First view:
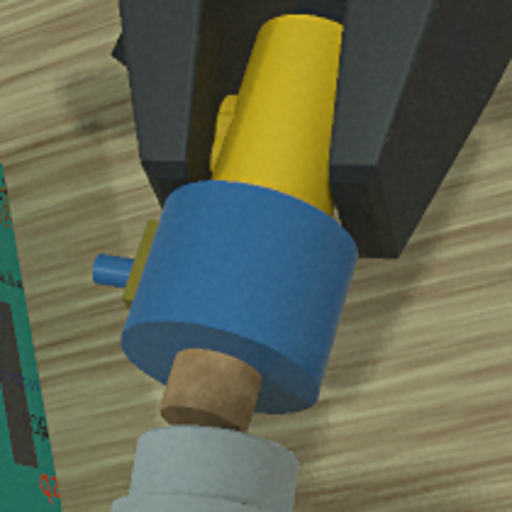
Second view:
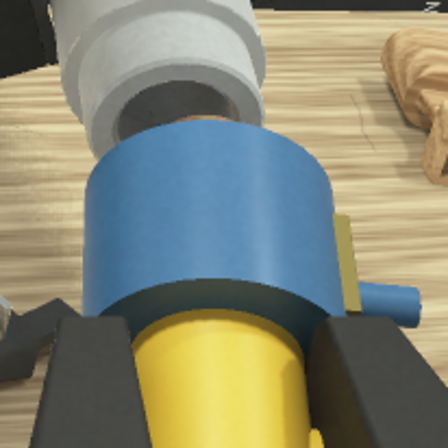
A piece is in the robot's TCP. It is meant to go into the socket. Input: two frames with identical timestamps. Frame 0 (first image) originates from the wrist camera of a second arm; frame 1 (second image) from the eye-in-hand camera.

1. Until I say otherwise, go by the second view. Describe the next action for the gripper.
Swing the piece's back end 8 degrees right and 3 degrees closer to the camera, pivoting on its tip. Move the piece 2.0 mm left and 0.7 mm closer to the camera. Then guide it straight in.
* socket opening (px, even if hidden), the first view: (218, 449)
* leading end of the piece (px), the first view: (201, 424)
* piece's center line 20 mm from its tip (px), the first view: (255, 249)
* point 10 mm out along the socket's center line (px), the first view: (232, 353)
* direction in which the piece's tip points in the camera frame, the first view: [-0.28, 0.91, -0.31]
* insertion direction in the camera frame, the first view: [-0.15, 0.95, -0.26]
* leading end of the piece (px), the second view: (204, 147)
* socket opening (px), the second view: (176, 128)
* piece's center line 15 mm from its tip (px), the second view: (211, 288)
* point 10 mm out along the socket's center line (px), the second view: (194, 210)
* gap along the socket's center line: 2.4 mm
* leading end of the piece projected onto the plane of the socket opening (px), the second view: (199, 128)
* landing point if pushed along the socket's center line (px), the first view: (198, 447)

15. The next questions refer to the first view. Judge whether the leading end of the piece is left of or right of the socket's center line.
left

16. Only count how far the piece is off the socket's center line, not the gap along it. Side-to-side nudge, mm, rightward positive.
2.0 mm

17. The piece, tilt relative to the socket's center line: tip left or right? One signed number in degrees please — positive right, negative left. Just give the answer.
-8
